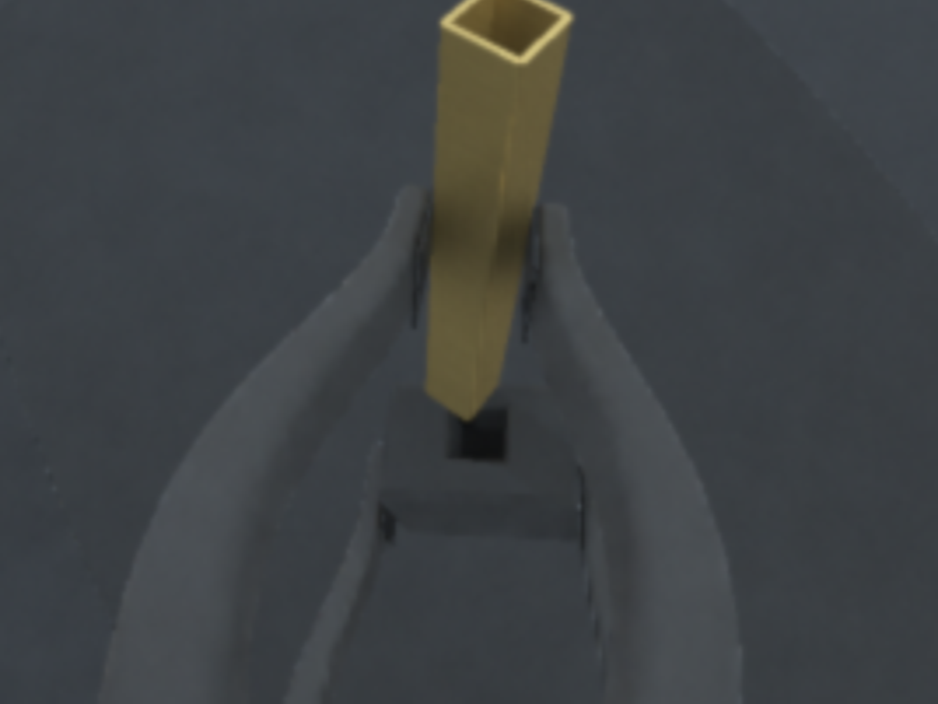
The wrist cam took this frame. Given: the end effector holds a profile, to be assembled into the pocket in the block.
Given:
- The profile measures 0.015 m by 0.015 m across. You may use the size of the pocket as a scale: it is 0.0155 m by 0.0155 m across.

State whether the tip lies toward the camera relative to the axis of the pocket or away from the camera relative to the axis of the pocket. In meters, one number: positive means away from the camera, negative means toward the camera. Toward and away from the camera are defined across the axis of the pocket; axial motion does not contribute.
0.011

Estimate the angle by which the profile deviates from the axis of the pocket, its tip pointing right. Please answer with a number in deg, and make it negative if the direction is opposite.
-11

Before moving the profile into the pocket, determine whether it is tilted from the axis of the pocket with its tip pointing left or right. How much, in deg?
11 deg left

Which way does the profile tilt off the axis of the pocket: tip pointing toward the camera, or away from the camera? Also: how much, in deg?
0 deg

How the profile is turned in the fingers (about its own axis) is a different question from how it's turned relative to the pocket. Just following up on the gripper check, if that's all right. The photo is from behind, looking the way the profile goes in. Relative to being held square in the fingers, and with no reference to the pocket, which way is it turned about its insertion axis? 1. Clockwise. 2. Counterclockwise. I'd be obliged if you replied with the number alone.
1

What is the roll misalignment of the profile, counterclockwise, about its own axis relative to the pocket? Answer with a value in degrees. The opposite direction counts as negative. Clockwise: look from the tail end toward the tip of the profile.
-31

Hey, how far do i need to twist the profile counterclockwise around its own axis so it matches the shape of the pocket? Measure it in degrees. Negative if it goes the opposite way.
31
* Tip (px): [462, 387]
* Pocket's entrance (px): [478, 431]
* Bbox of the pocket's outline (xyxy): [448, 404, 507, 459]
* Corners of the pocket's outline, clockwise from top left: [452, 404], [507, 406], [504, 459], [448, 457]
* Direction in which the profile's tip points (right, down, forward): [-0.04, 0.49, 0.87]
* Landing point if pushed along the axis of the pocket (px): [465, 396]
